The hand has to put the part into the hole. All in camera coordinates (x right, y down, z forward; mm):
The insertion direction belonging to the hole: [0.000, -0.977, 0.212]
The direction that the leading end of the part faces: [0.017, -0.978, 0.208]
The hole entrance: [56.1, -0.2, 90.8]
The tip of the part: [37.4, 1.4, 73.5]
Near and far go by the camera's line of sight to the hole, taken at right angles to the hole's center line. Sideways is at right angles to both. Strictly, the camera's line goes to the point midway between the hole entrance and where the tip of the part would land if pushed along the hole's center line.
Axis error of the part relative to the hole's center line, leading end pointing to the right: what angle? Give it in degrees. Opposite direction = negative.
1.0
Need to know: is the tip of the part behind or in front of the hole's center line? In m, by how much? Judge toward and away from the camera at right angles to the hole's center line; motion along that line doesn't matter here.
in front, 0.0237 m
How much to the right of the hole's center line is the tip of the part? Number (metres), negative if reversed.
-0.0079
